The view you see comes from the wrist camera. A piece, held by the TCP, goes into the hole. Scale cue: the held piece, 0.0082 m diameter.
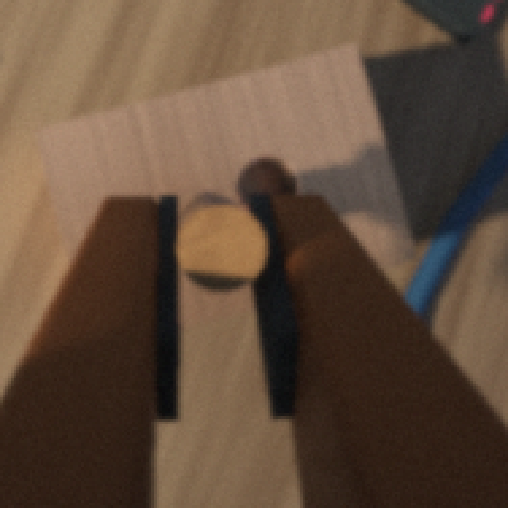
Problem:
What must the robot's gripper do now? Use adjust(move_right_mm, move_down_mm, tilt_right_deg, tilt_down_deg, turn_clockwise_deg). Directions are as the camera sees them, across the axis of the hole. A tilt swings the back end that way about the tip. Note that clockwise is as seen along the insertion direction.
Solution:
adjust(9.6, -4.4, 1, 0, 0)
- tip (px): (208, 220)
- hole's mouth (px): (268, 187)
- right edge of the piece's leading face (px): (237, 220)
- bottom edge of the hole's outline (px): (268, 216)
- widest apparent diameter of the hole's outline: 59 px
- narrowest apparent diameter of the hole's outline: 58 px
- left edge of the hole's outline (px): (239, 187)
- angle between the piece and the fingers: 24°
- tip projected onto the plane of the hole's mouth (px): (205, 216)
